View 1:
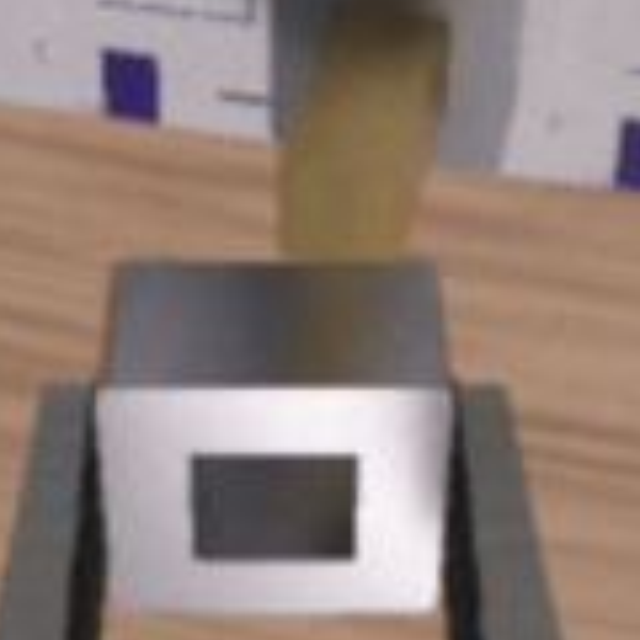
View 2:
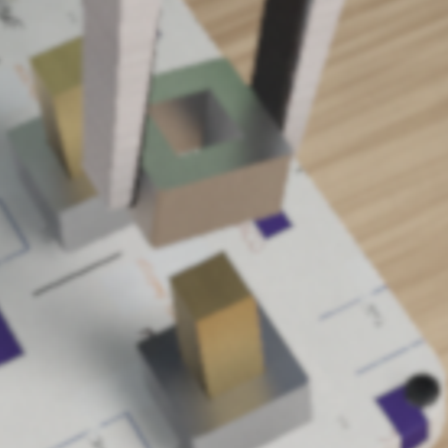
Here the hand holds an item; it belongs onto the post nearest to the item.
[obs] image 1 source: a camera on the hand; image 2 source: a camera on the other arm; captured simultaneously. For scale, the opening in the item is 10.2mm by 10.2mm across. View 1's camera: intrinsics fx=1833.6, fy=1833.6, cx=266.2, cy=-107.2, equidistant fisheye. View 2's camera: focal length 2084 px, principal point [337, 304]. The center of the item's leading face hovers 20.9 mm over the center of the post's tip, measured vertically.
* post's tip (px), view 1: [338, 218]
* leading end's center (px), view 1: [274, 375]
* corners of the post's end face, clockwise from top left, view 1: [277, 160], [404, 178], [398, 274], [277, 256]
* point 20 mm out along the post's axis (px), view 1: [277, 403]
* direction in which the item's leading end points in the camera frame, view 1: [0.00, -0.49, 0.87]
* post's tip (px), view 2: [210, 285]
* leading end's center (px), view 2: [185, 181]
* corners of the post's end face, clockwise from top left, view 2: [167, 276], [224, 249], [254, 294], [196, 322]
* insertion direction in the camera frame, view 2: [0.04, 0.56, 0.83]
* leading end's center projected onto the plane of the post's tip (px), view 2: [199, 268]
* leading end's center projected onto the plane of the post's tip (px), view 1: [339, 180]
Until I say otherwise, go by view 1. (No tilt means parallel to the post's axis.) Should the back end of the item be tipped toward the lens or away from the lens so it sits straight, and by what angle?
Away from the lens, 3.7°
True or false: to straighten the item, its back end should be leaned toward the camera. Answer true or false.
false
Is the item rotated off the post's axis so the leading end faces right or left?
left
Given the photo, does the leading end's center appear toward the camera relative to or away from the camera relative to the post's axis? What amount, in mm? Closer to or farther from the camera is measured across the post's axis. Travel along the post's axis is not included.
3.6 mm toward
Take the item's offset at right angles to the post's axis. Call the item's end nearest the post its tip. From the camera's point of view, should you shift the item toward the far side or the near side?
The far side
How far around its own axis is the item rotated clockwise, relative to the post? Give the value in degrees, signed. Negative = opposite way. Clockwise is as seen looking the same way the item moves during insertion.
0.0
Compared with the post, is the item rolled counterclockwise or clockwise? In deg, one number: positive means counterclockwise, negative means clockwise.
0.0
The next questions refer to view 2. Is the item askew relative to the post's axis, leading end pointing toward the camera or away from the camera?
toward
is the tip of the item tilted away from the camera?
no
